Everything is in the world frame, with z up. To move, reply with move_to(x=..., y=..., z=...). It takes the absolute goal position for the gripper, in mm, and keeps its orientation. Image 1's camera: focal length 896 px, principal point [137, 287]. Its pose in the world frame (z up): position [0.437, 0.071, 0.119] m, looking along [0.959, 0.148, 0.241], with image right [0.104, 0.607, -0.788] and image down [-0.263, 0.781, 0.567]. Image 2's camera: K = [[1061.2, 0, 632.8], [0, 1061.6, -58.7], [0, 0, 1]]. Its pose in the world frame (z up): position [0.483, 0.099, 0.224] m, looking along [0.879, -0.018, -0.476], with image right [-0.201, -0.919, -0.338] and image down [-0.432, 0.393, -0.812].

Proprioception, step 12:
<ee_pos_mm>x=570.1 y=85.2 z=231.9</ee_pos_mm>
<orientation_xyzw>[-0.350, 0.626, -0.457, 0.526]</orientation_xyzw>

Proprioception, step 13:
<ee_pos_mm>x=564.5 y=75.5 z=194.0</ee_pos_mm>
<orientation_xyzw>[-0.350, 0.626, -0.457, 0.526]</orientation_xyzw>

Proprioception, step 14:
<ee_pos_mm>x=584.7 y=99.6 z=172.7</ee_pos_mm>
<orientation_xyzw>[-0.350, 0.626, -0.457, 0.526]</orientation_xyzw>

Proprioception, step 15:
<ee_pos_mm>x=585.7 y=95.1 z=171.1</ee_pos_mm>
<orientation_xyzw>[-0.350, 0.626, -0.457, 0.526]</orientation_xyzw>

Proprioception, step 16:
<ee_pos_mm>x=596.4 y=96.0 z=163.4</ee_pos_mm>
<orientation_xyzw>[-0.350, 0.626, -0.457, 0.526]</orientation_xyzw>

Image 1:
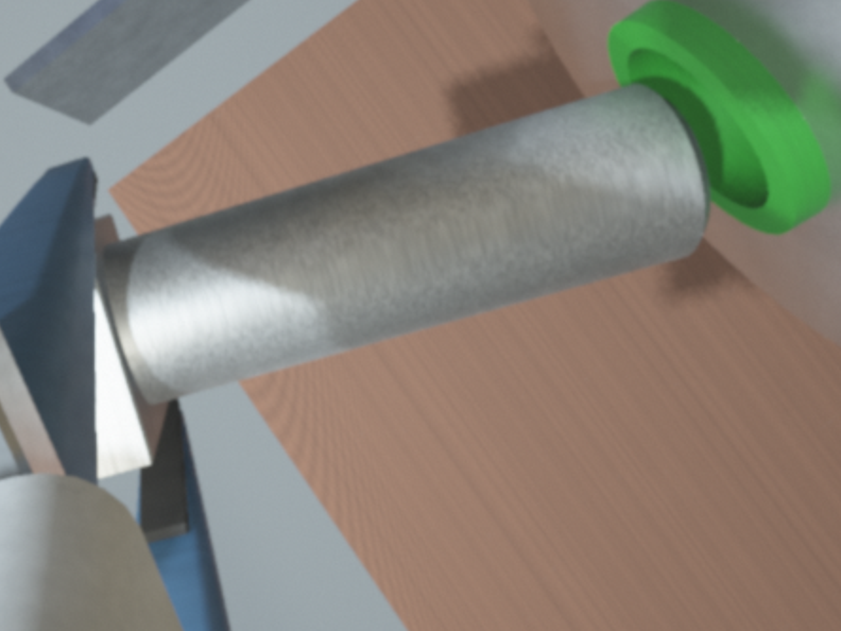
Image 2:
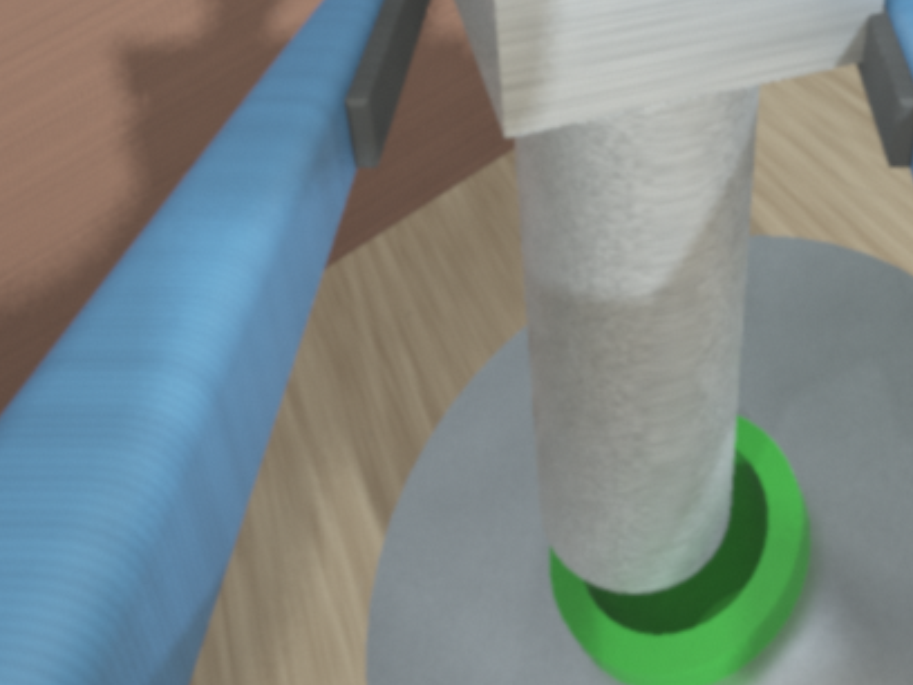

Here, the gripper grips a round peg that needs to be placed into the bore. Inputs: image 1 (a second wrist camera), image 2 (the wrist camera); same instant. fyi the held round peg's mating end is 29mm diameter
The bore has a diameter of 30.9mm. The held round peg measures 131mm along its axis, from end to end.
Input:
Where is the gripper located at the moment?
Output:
x=596.4 y=96.0 z=163.4
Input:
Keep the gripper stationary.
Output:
move_to(x=596.4, y=96.0, z=163.4)
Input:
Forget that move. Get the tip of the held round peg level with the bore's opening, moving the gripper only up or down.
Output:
move_to(x=596.4, y=96.0, z=157.5)
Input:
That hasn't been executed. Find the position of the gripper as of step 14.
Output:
x=584.7 y=99.6 z=172.7
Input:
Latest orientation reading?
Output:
[-0.350, 0.626, -0.457, 0.526]
